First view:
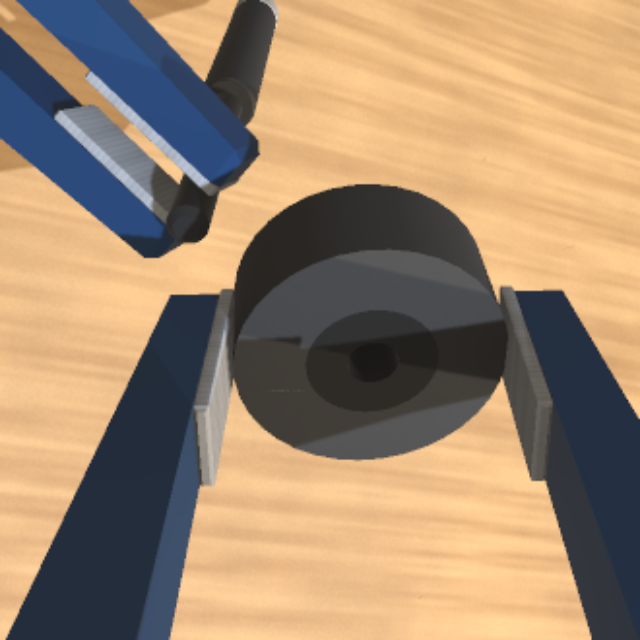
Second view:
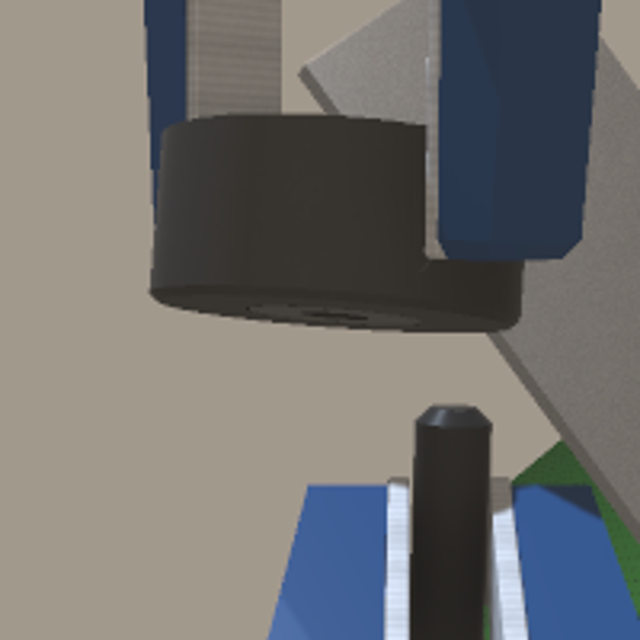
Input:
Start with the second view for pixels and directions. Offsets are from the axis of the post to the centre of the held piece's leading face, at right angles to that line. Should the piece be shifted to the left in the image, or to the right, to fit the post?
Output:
It should be shifted to the right.
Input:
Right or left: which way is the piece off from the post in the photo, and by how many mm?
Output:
Left, 11.2 mm
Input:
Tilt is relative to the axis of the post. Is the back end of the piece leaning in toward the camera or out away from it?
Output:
away
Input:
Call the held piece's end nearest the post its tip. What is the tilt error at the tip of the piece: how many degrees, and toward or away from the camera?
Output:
8° toward the camera
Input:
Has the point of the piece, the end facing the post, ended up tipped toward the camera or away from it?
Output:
Toward the camera
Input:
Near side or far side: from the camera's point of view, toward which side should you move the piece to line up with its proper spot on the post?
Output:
Near side
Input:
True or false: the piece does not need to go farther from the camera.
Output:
True
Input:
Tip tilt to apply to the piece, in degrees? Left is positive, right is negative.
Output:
-2°
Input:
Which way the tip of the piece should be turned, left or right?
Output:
It should be turned to the right.
